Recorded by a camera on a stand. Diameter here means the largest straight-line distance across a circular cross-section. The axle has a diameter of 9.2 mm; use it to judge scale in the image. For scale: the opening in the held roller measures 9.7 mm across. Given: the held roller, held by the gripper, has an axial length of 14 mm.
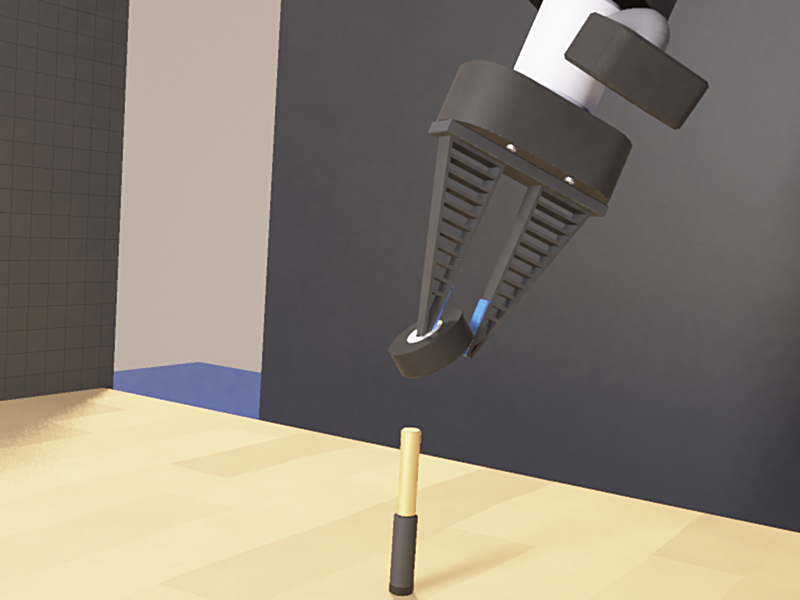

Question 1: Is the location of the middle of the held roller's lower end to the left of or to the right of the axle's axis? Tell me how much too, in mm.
Right, 10.4 mm
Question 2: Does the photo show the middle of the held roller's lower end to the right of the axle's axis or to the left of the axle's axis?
Right
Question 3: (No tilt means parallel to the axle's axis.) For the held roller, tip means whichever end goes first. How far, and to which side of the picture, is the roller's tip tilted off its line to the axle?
32° to the right
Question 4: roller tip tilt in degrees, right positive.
32
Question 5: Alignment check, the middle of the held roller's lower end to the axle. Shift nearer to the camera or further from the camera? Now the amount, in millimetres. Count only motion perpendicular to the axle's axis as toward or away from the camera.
Can't tell exactly from this view: probably between 9.0 mm nearer and 2.0 mm further. I'd look again from closer, or from another side.
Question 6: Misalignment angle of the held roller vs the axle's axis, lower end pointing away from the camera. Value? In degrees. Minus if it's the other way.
15
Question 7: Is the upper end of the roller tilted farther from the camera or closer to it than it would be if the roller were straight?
closer
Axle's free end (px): x=411, y=429
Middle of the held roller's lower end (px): x=438, y=354
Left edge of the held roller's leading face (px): x=402, y=372
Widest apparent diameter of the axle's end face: 16 px
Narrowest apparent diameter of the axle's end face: 3 px
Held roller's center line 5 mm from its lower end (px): x=433, y=346
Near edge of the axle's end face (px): x=411, y=431
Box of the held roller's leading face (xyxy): [402, 331, 474, 379]
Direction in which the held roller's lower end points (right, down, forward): [0.48, 0.83, 0.27]
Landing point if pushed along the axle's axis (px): x=433, y=431
